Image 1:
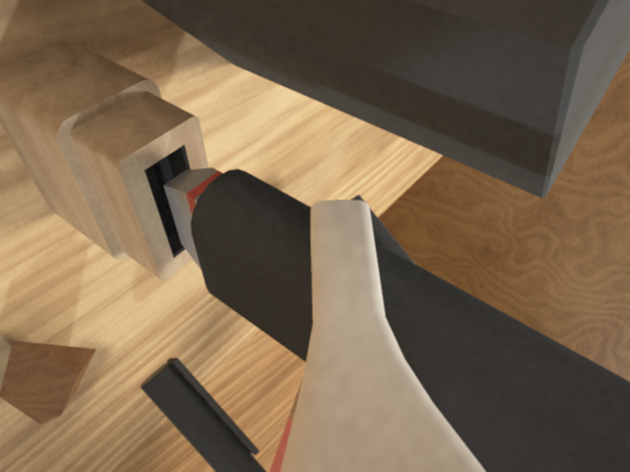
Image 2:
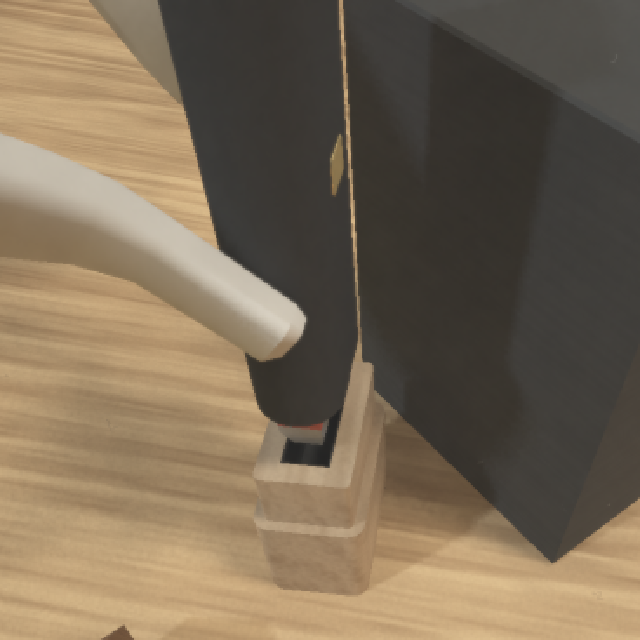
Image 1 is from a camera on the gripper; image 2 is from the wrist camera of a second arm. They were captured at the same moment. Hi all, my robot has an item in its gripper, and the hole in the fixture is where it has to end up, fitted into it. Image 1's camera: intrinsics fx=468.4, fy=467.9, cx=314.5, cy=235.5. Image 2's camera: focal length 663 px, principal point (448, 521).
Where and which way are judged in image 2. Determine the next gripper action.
It's lined up and straight, so guide it straight in.
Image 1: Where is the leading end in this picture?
(183, 208)
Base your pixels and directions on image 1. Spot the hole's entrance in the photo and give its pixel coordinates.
(178, 205)
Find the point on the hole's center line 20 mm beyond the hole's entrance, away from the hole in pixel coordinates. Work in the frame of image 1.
(261, 258)
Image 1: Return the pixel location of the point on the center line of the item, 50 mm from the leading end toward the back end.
(431, 366)
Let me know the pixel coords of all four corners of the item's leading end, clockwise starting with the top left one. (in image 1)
(163, 185), (186, 170), (200, 228), (181, 243)
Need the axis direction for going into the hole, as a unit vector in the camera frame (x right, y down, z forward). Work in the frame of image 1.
[-0.80, -0.46, 0.39]
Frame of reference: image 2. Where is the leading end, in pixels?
(316, 412)
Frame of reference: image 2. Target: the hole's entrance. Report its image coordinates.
(317, 417)
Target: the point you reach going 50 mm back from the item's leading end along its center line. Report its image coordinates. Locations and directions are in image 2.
(273, 111)
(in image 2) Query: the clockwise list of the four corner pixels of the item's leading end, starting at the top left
(310, 381), (337, 384), (322, 445), (294, 442)
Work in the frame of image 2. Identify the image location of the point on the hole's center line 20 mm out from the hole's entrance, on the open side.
(304, 328)
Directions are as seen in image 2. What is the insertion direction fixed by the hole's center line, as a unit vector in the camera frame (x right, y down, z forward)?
[-0.07, 0.55, 0.83]
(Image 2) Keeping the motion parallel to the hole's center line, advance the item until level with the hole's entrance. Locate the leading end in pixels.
(317, 417)
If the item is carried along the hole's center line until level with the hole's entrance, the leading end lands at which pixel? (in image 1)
(178, 205)
